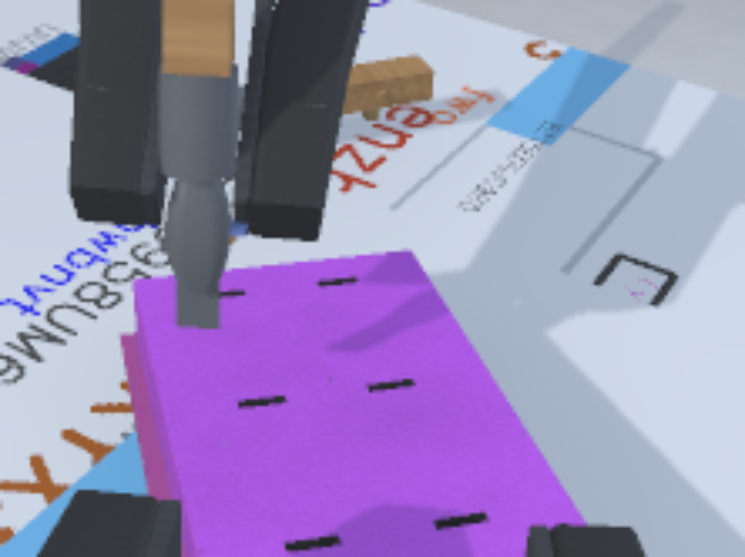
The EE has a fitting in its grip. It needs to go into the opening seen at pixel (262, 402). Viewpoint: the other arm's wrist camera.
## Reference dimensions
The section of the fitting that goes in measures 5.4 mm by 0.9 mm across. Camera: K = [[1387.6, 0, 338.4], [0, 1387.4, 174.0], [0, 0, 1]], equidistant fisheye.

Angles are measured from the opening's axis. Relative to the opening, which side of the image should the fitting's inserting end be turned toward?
Right
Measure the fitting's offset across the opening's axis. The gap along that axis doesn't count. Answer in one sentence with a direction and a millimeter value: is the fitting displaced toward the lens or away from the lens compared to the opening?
It is displaced 3.6 mm toward the lens.
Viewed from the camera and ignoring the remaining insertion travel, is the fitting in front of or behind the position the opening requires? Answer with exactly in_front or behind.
in_front
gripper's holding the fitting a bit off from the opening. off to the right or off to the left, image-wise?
to the left
